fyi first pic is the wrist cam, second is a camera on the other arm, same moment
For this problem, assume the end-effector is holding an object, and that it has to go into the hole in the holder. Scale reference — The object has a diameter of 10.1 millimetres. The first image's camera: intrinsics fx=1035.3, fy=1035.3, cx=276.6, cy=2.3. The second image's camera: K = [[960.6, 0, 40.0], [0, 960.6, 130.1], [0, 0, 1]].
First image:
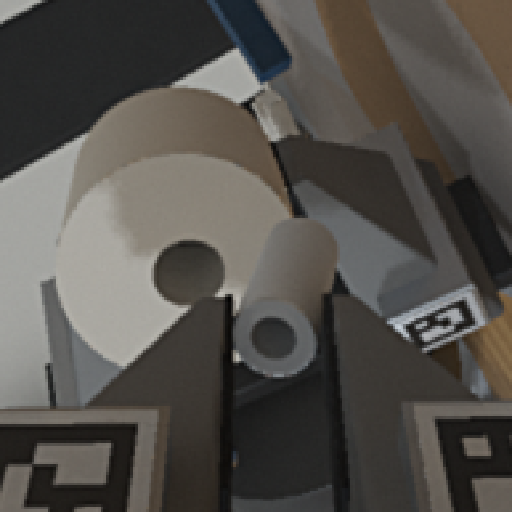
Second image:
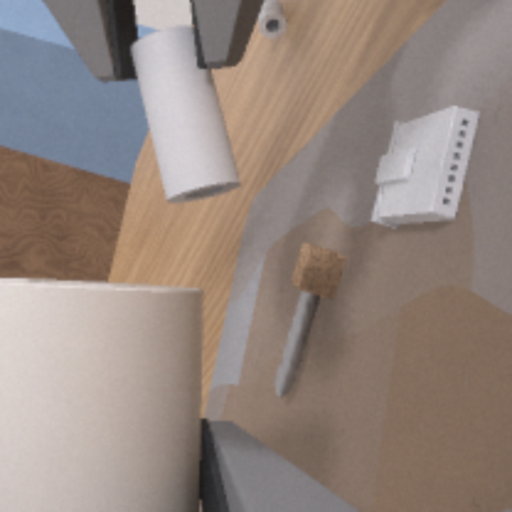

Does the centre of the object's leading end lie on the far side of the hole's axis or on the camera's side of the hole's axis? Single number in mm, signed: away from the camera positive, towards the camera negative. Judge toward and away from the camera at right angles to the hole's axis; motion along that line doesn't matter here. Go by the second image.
+4

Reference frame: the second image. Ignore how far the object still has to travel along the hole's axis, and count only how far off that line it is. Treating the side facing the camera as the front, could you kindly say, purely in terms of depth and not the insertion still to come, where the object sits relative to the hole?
Behind it

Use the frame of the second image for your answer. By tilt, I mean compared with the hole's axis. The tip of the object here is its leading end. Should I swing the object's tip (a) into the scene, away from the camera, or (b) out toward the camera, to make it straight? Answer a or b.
a

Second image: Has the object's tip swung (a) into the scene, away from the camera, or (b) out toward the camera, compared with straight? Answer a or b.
b

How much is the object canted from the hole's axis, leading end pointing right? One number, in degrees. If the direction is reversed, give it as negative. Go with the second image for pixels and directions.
+15

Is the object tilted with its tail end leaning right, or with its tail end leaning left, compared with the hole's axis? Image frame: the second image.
Left
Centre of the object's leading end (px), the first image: [301, 251]
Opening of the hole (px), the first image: [188, 273]
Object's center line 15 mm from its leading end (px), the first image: [283, 306]
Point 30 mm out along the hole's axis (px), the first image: [195, 394]
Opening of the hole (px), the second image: [69, 283]
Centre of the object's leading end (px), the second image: [203, 192]
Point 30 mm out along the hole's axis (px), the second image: [79, 57]
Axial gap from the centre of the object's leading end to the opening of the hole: 13 mm
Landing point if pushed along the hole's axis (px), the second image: [201, 288]
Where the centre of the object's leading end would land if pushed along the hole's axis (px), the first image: [290, 211]
